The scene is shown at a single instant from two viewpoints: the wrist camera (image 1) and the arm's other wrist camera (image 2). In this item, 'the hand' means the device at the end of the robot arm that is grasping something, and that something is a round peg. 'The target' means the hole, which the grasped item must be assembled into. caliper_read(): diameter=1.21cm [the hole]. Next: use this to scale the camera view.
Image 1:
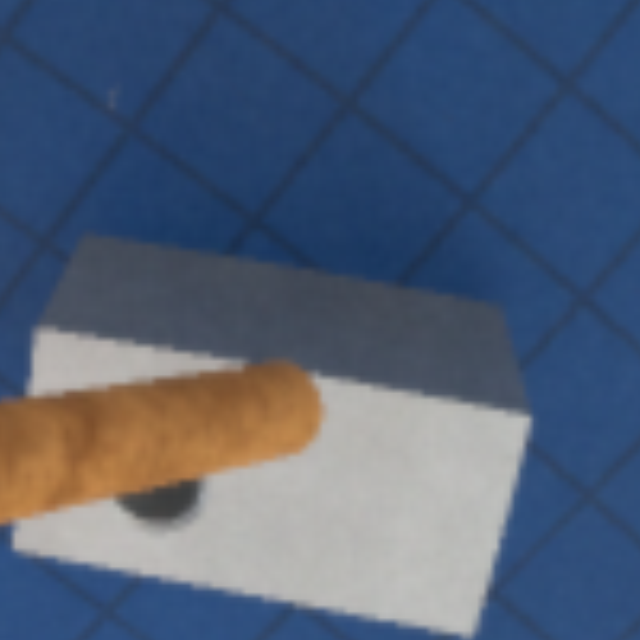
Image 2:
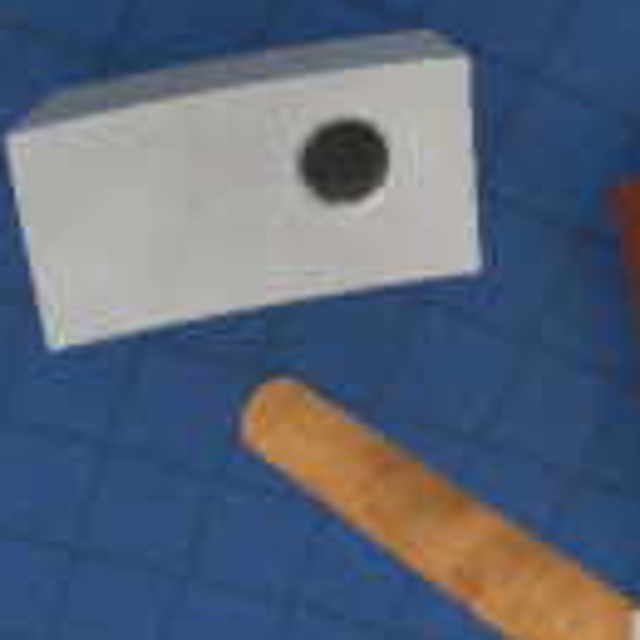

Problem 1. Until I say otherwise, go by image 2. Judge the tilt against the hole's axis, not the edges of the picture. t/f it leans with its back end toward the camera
false
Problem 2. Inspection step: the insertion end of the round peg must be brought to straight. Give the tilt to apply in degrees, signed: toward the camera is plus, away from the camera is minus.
-11°
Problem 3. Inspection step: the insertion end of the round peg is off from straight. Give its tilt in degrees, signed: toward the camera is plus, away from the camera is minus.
11°
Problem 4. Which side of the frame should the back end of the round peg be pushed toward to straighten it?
Left
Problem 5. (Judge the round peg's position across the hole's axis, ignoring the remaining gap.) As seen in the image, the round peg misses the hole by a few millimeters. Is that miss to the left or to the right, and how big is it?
To the left, 13.6 mm
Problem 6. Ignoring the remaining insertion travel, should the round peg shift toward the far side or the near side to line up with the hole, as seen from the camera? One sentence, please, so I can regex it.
It should shift toward the near side.
